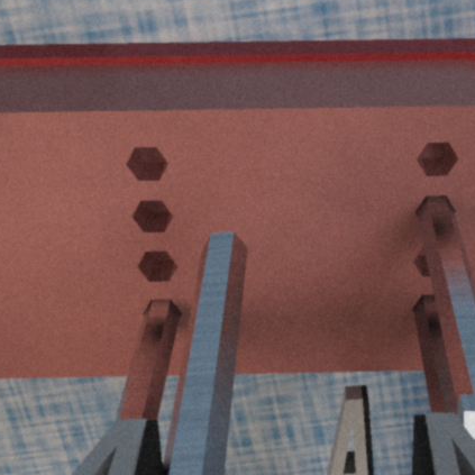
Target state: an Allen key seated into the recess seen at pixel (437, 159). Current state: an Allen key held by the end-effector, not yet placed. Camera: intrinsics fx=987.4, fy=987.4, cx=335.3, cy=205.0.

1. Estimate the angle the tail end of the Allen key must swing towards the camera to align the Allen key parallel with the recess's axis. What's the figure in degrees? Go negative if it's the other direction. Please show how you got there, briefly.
If it were straight, the Allen key would be seen about 29° from end-on
It's seen about 31° from end-on
Its tail end leans 31 - 29 = 2° farther from the camera, so its leading end points closer to the camera
Final answer: +2
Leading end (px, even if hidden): (225, 248)
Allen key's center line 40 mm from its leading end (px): (198, 435)
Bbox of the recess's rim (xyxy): [417, 142, 457, 176]
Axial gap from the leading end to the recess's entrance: 30.0 mm
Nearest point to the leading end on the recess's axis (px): (461, 242)
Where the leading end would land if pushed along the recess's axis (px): (238, 164)
